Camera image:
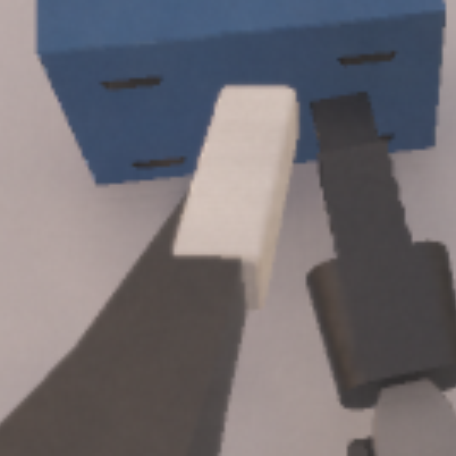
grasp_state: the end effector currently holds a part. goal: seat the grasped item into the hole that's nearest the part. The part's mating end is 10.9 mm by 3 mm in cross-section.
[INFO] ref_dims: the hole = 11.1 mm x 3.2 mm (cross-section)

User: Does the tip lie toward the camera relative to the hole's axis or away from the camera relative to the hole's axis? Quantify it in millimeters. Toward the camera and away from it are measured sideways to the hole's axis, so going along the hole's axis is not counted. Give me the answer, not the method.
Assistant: Away, 1.9 mm

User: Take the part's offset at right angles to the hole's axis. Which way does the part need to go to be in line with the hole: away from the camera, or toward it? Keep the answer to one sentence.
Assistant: It needs to go toward the camera.

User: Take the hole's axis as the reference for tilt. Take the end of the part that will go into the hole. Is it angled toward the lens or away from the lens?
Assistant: Away from the lens

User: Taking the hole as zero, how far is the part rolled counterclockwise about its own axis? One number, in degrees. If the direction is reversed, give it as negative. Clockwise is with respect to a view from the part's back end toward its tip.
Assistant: 0

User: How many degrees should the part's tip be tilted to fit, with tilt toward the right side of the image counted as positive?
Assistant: 5°

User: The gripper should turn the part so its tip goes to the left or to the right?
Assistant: So the tip goes to the right.

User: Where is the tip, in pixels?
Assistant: (338, 100)

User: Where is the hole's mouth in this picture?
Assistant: (367, 58)

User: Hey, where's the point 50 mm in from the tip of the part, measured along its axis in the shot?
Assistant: (397, 353)

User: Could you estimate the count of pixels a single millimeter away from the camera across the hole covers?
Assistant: 2.8

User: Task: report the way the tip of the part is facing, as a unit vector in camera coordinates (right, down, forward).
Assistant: [-0.23, -0.81, 0.54]

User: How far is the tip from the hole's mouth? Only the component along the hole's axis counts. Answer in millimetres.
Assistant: 6.9 mm

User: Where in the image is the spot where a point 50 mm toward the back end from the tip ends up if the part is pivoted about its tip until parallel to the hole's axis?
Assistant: (371, 364)

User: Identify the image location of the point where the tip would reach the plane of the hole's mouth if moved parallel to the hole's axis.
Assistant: (334, 68)
